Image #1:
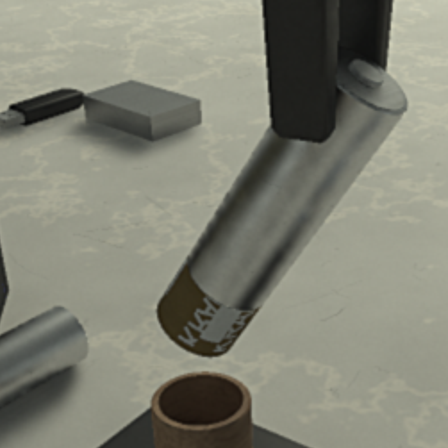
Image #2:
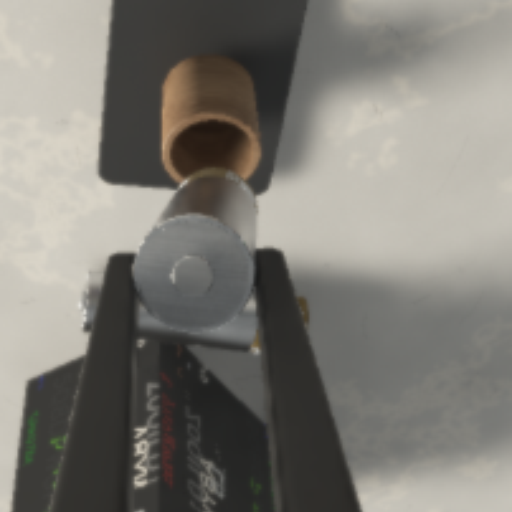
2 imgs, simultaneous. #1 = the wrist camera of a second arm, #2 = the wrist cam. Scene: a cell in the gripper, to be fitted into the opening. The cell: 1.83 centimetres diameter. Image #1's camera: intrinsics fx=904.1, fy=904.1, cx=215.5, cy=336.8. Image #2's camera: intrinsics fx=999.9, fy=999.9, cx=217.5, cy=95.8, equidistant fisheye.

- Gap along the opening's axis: 20 mm
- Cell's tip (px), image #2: [215, 210]
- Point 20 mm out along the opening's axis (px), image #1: [195, 323]
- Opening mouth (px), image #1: [200, 399]
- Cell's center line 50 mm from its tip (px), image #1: [317, 145]
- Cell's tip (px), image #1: [194, 325]
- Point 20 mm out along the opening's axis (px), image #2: [215, 210]
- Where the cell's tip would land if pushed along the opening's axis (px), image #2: [212, 154]
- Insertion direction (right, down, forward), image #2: [-0.04, -0.55, 0.83]

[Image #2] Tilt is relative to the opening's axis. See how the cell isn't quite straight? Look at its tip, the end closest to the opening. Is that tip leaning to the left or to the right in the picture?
Right

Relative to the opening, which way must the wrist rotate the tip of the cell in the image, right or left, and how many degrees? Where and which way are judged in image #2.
Left, 3 degrees
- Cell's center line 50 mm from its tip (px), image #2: [200, 255]
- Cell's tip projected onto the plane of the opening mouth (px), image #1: [199, 399]
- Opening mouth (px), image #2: [211, 154]

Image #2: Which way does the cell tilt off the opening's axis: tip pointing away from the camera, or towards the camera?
Away

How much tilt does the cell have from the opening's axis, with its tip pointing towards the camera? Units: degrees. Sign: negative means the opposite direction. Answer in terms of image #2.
-32

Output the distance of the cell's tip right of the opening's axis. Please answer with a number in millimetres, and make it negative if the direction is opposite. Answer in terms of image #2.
0
